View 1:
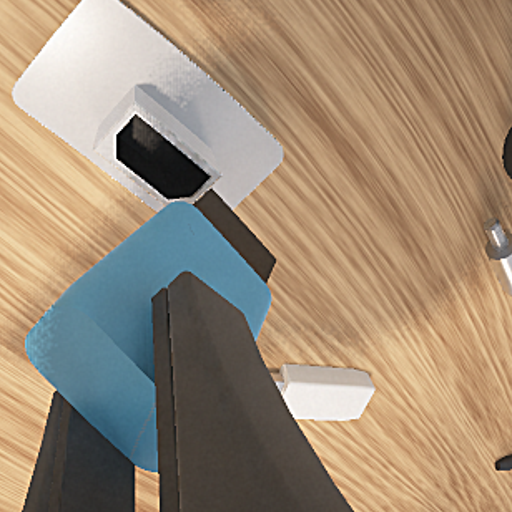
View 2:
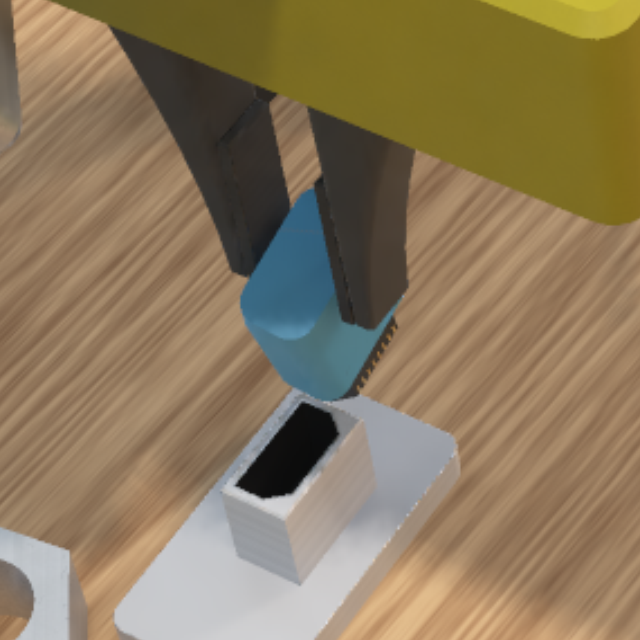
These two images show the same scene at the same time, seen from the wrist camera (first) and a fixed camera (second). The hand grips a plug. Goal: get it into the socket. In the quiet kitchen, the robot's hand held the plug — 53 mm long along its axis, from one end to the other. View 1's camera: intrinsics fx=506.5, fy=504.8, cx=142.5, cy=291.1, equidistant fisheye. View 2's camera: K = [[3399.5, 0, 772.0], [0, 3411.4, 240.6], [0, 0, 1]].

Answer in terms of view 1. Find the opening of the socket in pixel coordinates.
(158, 162)
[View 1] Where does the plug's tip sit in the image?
(229, 236)
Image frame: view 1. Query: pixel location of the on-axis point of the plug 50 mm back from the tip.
(122, 381)
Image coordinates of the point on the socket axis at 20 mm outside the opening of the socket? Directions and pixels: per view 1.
(162, 202)
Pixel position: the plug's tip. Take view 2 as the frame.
(355, 350)
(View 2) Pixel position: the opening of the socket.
(292, 453)
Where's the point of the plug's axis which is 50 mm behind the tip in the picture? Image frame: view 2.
(308, 268)
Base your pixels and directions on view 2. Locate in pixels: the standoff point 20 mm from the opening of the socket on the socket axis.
(274, 378)
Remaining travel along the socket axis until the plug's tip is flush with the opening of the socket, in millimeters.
6.4 mm
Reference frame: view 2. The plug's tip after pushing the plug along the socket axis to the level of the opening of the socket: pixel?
(360, 373)
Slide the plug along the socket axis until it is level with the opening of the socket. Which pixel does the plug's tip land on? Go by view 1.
(224, 222)
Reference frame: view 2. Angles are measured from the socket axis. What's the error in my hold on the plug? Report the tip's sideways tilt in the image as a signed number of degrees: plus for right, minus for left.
5.7°
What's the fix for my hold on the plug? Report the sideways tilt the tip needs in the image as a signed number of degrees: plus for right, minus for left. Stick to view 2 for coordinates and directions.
-5.7°
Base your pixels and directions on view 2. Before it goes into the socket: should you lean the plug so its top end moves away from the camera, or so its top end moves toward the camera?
away
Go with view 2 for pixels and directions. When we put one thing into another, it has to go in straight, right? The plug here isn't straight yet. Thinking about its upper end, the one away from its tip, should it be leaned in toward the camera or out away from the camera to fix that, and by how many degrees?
Out away from the camera, 23.7 degrees.
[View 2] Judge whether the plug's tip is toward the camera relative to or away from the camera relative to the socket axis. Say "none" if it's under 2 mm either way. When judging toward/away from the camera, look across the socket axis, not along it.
Away
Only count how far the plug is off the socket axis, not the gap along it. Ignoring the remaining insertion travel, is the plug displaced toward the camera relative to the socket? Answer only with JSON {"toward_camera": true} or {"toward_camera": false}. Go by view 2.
{"toward_camera": false}
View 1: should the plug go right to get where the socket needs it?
no
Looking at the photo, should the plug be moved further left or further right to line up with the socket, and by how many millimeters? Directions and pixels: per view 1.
Further left, 10.2 mm
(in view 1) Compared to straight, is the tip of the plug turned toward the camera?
No
